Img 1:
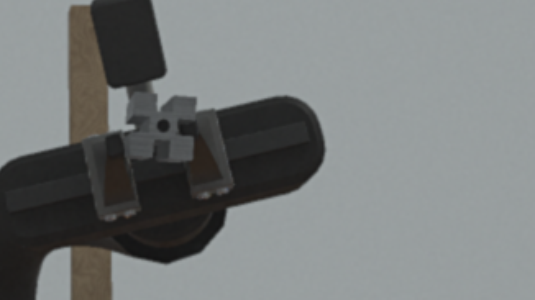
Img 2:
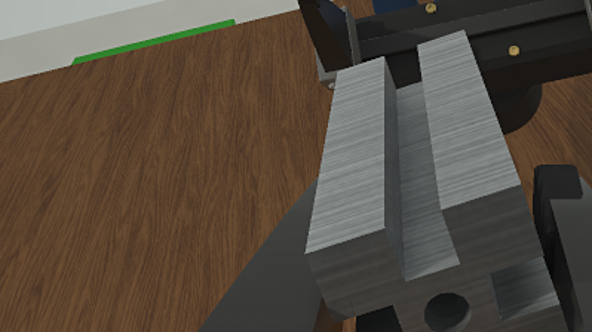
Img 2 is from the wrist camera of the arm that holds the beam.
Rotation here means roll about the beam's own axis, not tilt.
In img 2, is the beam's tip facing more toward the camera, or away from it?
Away
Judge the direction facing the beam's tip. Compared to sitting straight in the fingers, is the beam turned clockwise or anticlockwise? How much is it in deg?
18 degrees clockwise
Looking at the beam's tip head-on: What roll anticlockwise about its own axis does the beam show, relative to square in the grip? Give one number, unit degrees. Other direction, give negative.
-18
